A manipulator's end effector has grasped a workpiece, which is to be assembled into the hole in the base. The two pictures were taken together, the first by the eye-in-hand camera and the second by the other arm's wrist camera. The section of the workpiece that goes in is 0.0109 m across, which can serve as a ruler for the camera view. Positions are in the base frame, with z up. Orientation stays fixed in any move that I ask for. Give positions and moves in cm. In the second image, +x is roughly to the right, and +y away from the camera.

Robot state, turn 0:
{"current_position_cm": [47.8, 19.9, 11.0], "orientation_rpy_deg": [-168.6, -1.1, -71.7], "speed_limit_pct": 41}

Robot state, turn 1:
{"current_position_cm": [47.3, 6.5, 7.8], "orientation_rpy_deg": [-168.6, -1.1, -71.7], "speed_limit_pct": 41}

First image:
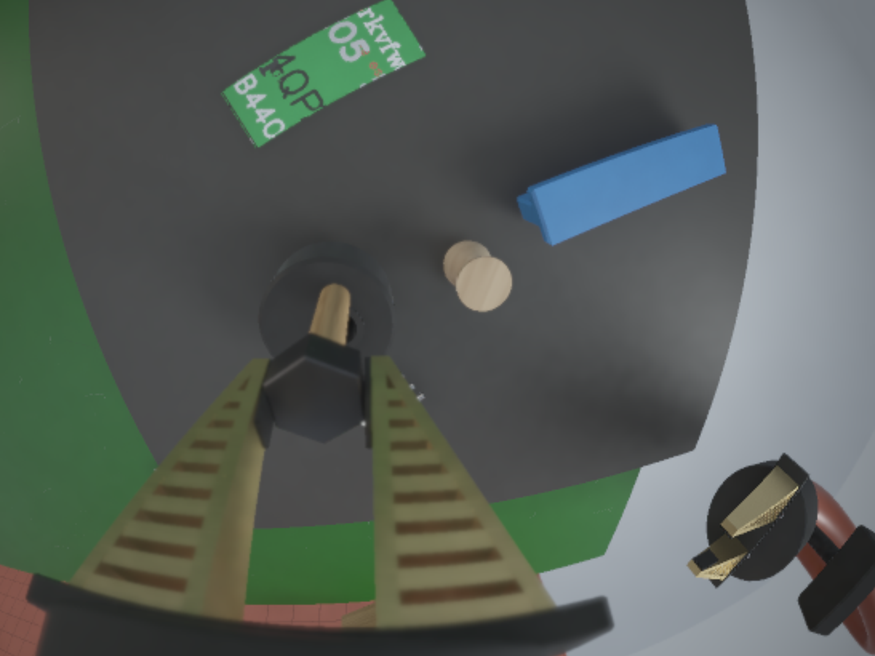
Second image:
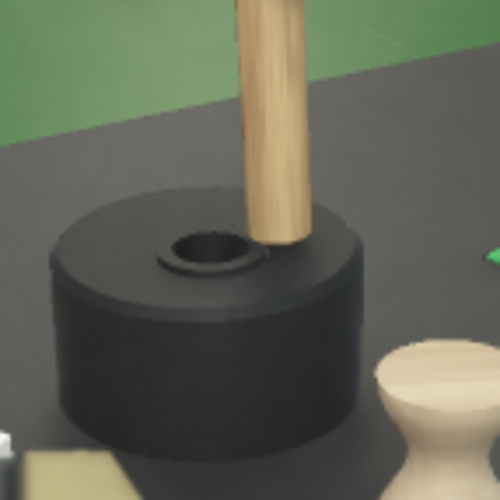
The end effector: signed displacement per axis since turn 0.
[-0.5, -13.4, -3.2]
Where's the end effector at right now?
[47.3, 6.5, 7.8]
